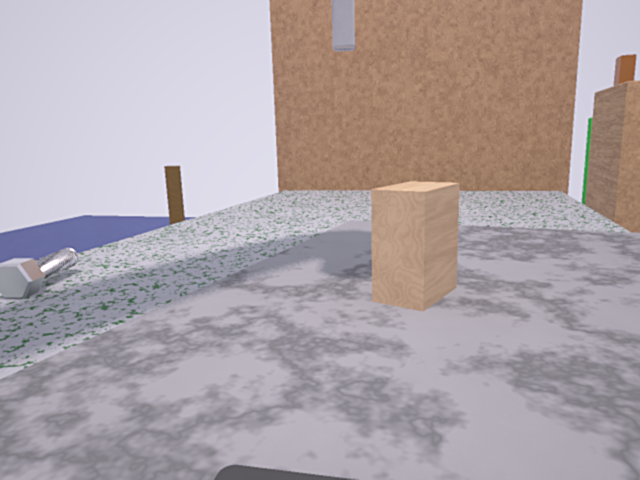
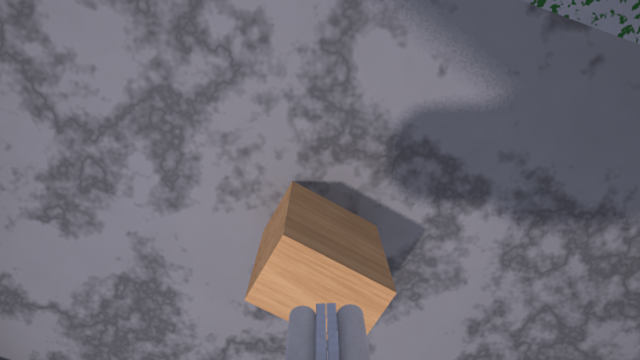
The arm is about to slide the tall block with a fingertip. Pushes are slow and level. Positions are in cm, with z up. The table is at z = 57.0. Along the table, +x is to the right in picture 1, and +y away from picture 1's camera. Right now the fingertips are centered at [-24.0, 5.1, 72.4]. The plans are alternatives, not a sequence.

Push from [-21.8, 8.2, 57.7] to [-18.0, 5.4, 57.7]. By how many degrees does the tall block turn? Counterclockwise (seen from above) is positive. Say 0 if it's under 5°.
-54

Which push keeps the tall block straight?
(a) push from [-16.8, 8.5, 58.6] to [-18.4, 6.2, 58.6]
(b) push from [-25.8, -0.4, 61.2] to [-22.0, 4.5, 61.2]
(a)

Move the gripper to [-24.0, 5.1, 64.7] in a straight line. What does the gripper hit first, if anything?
Nothing
